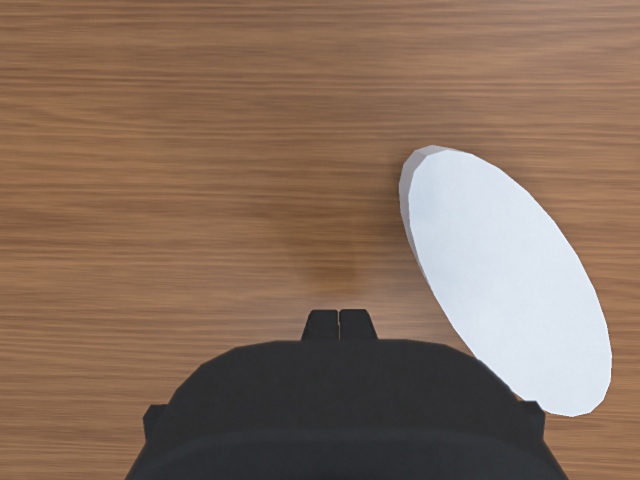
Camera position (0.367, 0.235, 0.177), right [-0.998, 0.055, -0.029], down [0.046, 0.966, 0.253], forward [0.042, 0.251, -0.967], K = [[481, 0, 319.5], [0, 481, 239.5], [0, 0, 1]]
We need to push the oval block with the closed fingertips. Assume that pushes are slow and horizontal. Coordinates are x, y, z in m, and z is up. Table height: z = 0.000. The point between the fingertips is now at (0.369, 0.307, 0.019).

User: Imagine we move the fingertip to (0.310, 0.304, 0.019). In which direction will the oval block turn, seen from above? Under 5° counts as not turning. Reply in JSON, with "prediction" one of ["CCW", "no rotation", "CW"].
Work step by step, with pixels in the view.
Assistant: The push goes from (339, 325) to (505, 311).
In the view, it goes mostly right.
The center of mass is at (502, 280). Projected to the push's height, it's at (509, 288).
The push's line passes below the center of mass.
Pushing right, below the center of mass, turns it counterclockwise.
Answer: {"prediction": "CCW"}
